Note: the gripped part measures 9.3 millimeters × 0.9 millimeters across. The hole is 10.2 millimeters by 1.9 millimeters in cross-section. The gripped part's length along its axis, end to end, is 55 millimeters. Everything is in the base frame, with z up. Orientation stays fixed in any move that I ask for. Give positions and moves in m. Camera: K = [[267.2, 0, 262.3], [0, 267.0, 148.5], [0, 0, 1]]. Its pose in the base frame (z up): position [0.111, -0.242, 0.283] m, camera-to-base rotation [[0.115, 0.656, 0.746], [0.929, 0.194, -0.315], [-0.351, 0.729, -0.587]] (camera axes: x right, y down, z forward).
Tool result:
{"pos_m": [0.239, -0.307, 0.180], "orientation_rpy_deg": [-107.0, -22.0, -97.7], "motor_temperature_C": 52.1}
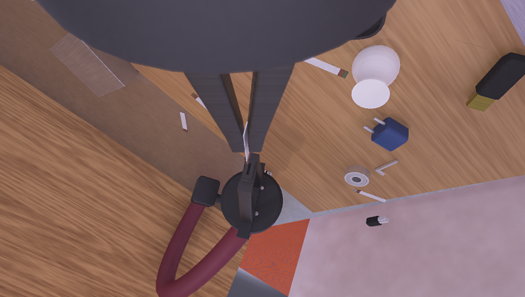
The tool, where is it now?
[0.239, -0.307, 0.180]
